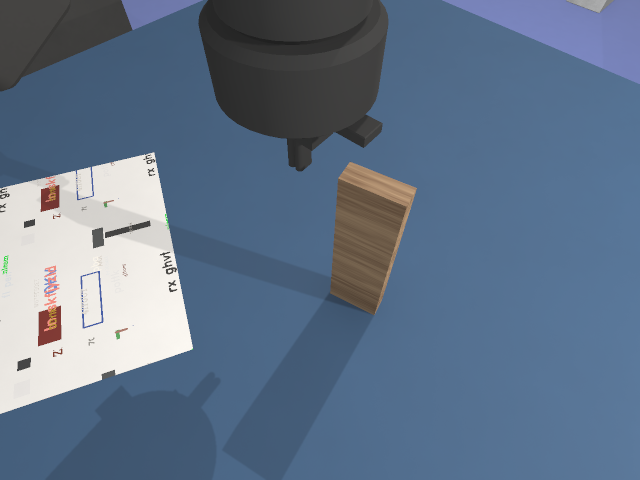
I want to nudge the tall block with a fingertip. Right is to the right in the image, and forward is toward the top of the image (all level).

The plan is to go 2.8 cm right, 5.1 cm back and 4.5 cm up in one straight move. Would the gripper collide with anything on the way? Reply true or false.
false
